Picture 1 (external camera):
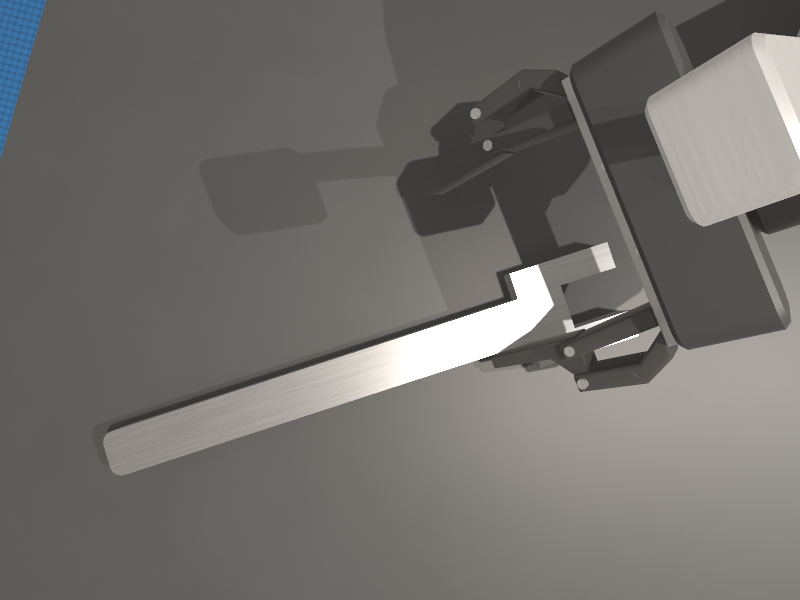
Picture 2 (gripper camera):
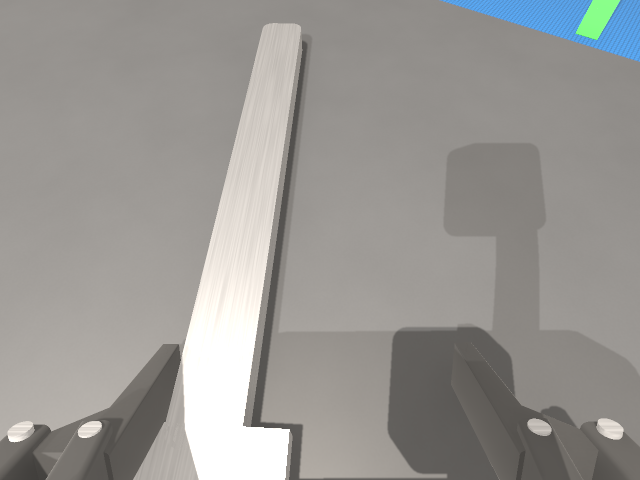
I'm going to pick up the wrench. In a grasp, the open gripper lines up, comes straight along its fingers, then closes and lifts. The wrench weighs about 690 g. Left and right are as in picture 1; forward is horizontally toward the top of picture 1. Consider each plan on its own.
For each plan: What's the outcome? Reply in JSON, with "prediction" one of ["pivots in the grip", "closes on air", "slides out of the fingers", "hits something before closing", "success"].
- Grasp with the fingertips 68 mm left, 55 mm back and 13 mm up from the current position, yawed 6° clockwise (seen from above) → {"prediction": "closes on air"}
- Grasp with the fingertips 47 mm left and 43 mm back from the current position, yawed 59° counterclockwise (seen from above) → {"prediction": "hits something before closing"}
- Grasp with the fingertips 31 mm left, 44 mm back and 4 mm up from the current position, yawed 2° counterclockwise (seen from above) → {"prediction": "success"}
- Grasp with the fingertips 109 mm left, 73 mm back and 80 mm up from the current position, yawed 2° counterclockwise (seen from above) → {"prediction": "closes on air"}
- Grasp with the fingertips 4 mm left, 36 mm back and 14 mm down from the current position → {"prediction": "hits something before closing"}
